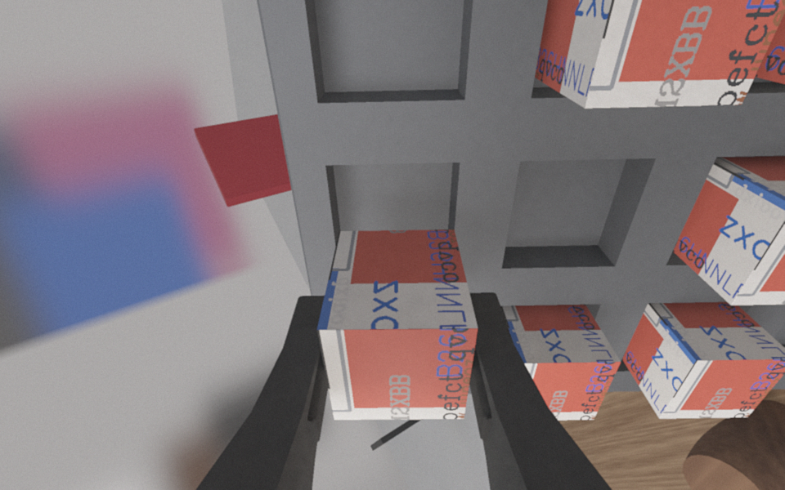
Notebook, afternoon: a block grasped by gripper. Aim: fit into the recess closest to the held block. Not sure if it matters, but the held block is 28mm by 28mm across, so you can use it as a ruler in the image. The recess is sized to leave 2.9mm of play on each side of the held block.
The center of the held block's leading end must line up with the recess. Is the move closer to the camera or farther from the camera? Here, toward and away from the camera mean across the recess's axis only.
Closer
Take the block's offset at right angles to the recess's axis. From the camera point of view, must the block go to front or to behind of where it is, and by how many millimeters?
To front, 9.2 mm
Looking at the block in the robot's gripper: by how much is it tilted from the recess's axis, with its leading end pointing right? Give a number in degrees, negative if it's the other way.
1
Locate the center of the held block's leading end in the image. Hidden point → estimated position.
(397, 274)
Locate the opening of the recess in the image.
(393, 222)
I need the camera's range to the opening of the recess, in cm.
10.6 cm
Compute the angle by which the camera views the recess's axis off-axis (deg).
30°
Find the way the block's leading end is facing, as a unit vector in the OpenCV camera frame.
[0.01, -0.57, 0.82]
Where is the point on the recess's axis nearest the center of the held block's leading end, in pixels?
(394, 245)
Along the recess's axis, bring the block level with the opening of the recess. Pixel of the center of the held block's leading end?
(396, 249)
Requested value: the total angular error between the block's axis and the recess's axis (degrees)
1°
